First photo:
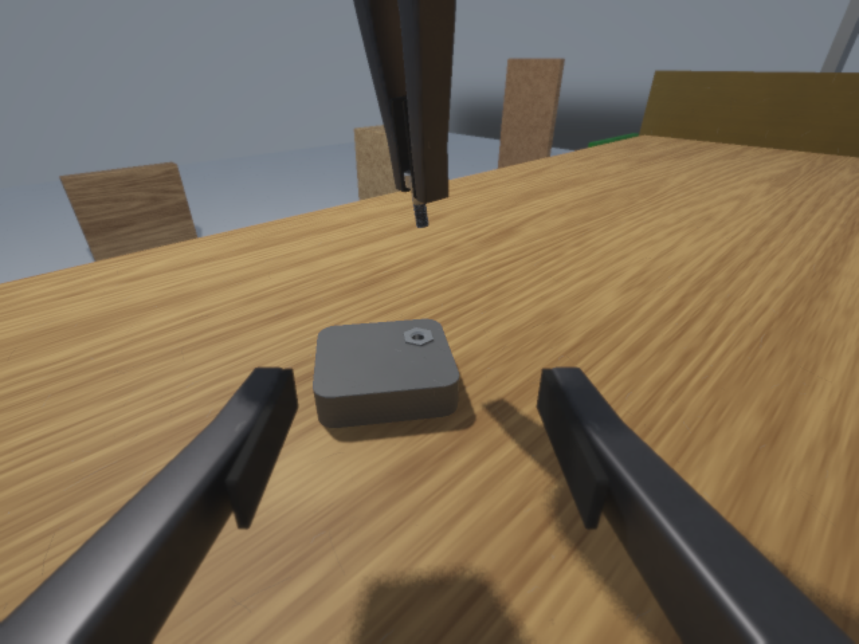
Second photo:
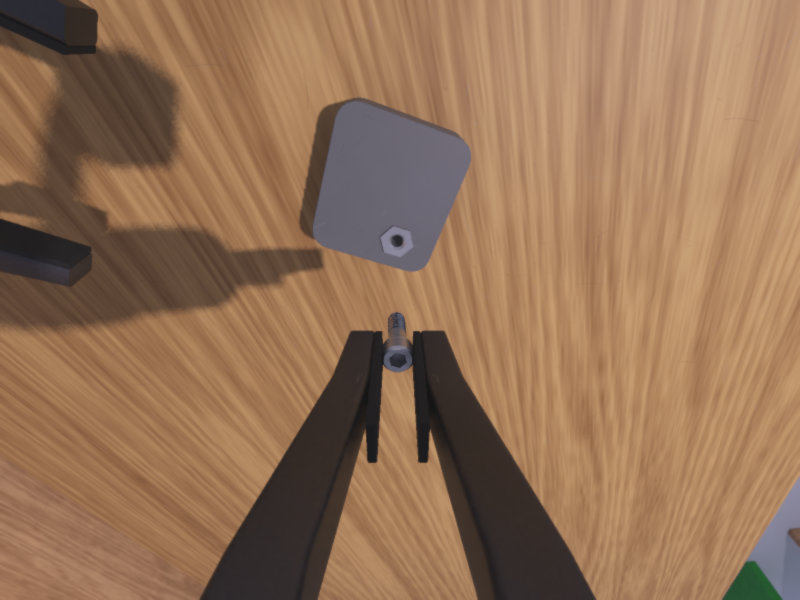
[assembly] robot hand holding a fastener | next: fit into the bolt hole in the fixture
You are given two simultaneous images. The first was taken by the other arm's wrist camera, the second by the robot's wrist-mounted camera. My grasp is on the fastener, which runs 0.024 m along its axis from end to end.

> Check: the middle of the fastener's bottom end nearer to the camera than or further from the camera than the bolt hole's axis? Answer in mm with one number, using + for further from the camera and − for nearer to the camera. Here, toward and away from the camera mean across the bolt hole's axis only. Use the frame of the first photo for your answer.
+1
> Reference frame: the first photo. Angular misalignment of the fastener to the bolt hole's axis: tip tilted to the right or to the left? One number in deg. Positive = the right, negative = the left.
+8
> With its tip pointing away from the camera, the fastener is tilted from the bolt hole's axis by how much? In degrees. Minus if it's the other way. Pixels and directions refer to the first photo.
+3
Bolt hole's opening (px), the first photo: (418, 335)
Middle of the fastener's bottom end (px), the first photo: (422, 225)
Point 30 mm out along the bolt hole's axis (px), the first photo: (418, 283)
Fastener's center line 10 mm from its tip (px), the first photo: (419, 204)
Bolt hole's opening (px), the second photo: (396, 242)
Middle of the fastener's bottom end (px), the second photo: (396, 319)
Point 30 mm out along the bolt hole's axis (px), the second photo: (396, 272)
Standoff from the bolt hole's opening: 59 mm
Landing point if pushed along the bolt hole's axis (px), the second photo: (396, 246)
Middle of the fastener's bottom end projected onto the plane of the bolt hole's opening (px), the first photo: (422, 334)
